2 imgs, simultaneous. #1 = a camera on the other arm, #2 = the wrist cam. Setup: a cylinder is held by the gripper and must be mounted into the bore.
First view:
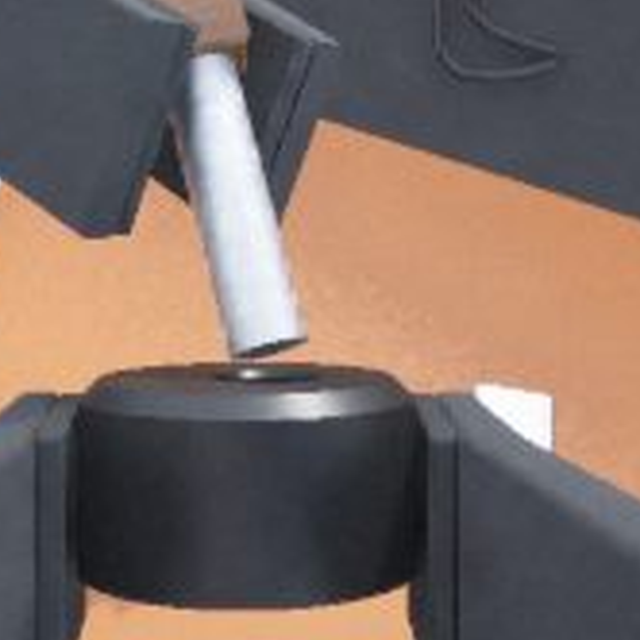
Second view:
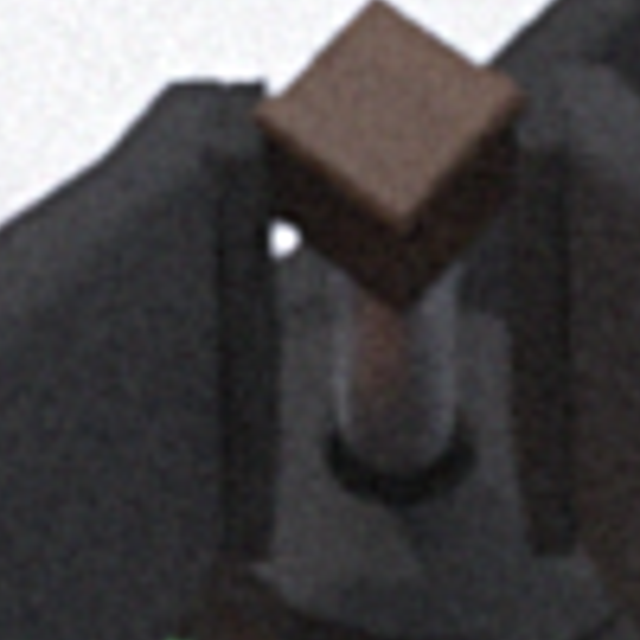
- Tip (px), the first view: x=269, y=349
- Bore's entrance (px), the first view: x=268, y=376
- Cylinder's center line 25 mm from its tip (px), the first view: x=205, y=101
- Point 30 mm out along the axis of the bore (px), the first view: x=265, y=52
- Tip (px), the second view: x=396, y=414
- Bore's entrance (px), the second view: x=398, y=442
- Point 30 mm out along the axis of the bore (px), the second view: x=396, y=77
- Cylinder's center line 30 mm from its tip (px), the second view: x=390, y=188
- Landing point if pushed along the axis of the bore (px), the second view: x=396, y=442
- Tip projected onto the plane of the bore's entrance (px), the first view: x=269, y=376
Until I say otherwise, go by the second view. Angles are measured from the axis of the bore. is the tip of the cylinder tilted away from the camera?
yes
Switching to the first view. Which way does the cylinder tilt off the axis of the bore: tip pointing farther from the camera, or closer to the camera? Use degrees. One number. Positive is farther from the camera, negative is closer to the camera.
-15
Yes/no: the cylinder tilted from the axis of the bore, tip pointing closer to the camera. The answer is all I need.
Yes
